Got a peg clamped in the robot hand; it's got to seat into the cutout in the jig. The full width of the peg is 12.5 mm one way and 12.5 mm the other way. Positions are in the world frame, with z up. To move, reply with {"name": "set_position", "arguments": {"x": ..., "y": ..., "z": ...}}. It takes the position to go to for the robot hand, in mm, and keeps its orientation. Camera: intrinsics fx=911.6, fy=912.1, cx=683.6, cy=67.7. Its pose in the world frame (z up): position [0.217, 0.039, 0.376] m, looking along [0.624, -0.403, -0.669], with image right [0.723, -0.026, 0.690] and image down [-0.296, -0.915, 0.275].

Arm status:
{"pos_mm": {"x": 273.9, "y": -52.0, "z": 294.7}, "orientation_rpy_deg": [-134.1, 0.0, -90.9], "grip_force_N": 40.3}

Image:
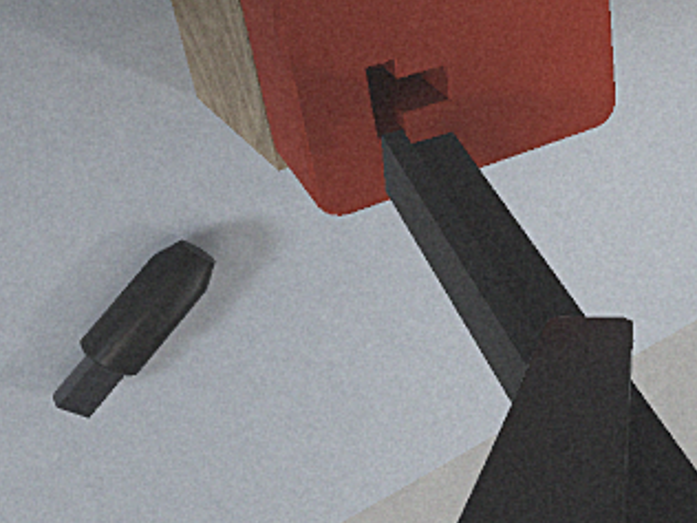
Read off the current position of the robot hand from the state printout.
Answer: {"x": 273.9, "y": -52.0, "z": 294.7}
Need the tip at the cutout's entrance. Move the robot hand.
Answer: {"name": "set_position", "arguments": {"x": 278.0, "y": -45.0, "z": 287.0}}
